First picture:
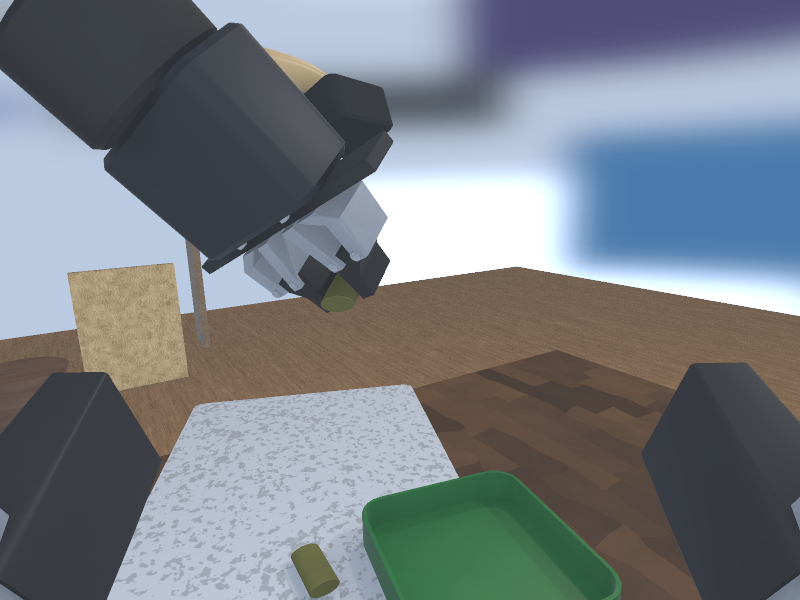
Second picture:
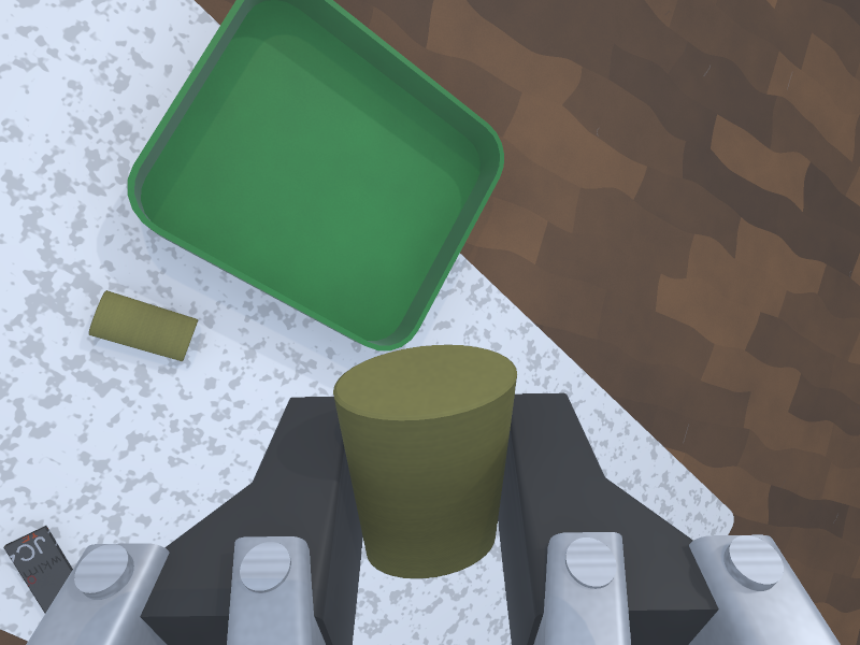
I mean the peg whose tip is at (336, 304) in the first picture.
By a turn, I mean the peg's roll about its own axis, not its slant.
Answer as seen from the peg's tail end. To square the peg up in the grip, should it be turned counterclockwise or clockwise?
Clockwise
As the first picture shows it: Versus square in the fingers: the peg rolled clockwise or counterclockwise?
Clockwise
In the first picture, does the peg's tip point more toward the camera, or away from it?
Toward
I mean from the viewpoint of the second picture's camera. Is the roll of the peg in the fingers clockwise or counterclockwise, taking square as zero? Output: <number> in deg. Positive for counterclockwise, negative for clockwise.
9
